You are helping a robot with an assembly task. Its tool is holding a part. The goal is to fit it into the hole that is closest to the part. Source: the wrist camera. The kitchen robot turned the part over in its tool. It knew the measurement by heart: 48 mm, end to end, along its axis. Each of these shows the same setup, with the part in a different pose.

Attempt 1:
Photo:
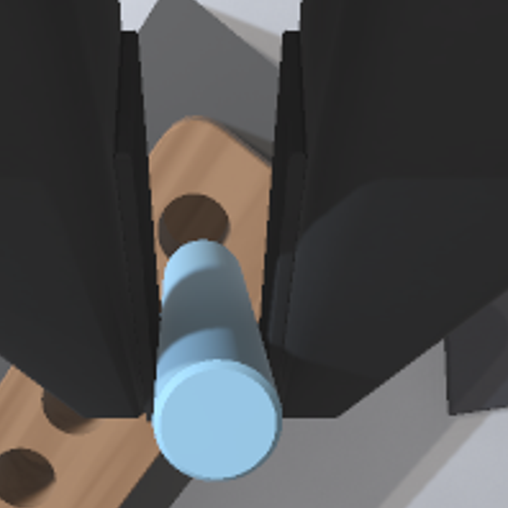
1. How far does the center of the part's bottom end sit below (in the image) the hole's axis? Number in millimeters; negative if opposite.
2.6

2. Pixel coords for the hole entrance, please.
(194, 232)

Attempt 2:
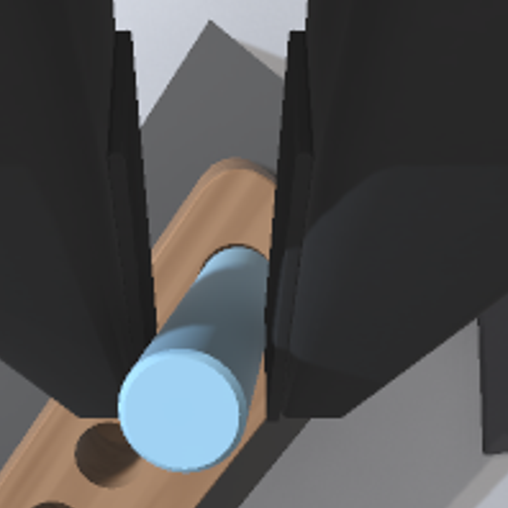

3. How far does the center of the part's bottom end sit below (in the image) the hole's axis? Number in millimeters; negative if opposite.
-1.9

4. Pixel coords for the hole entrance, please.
(236, 282)

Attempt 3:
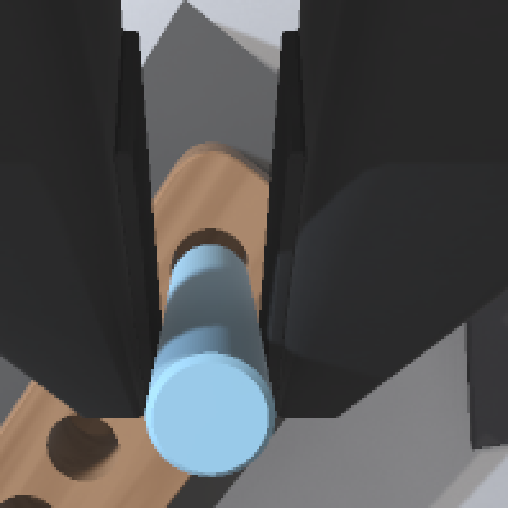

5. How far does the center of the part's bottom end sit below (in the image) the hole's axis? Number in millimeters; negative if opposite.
0.0

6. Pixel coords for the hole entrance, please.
(210, 269)

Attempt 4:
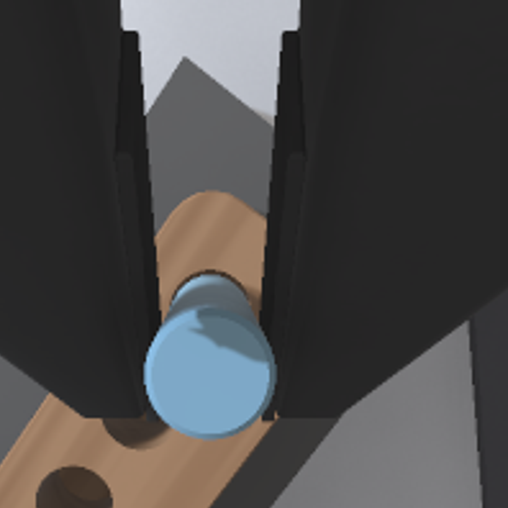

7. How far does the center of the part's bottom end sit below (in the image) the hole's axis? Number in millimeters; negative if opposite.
0.1

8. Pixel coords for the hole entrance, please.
(210, 312)

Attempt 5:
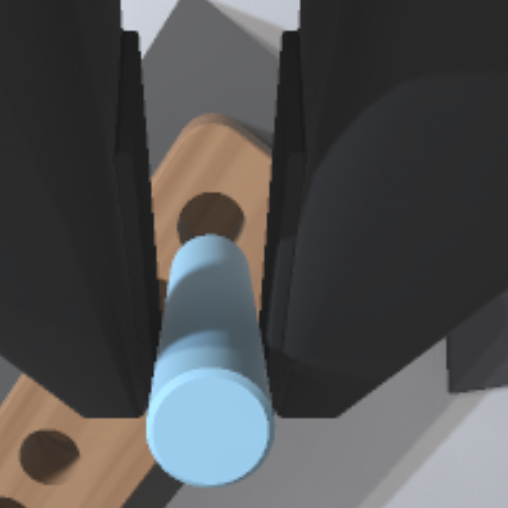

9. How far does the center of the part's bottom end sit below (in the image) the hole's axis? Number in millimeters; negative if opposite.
0.1

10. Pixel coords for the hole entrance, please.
(211, 228)

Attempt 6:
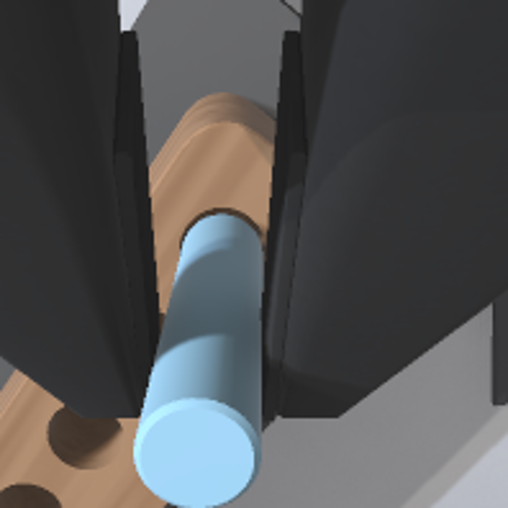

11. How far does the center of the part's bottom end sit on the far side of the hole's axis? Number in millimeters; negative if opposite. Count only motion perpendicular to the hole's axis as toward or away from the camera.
0.2

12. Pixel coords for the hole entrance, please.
(222, 251)

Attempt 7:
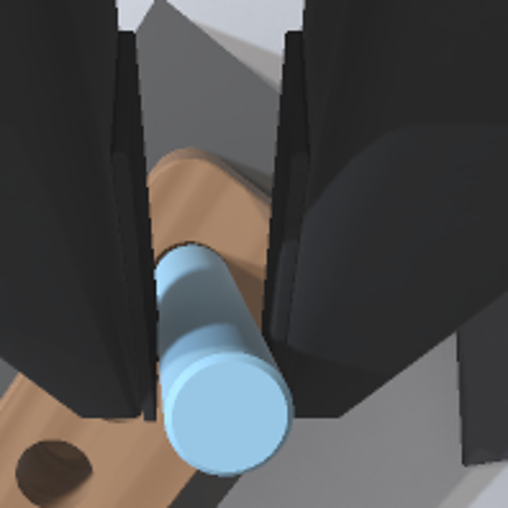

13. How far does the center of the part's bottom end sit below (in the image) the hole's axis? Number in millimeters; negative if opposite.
-0.1

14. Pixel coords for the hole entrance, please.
(189, 285)

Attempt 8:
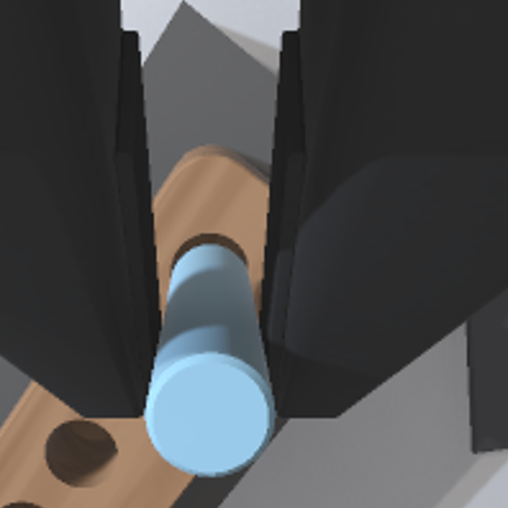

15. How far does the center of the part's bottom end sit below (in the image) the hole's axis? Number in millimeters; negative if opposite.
-0.3

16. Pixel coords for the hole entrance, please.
(210, 274)
